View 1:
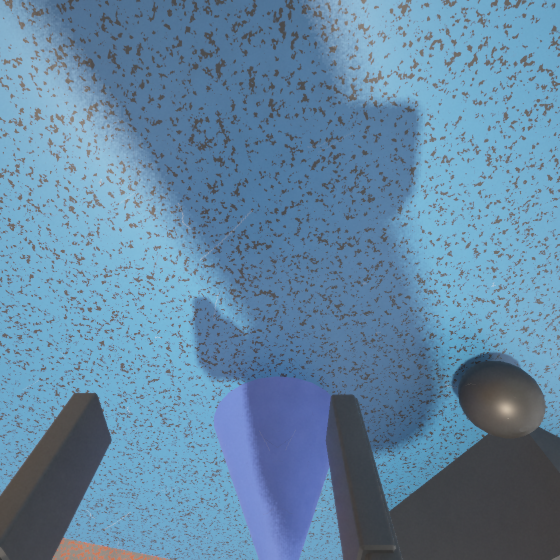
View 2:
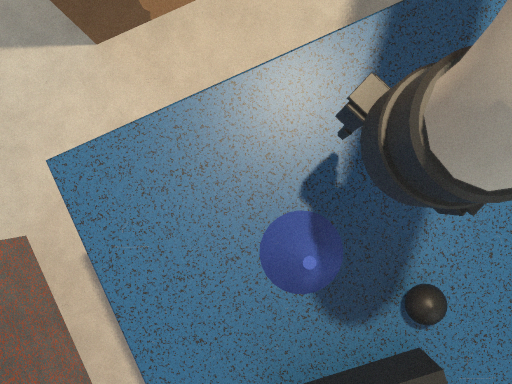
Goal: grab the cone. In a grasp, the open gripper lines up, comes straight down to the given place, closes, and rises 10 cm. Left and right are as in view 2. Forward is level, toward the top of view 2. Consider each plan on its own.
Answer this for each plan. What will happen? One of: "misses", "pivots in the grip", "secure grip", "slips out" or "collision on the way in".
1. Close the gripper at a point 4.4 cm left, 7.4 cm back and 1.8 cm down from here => slips out
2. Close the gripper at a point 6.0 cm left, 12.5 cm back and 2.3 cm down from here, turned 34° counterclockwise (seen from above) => misses
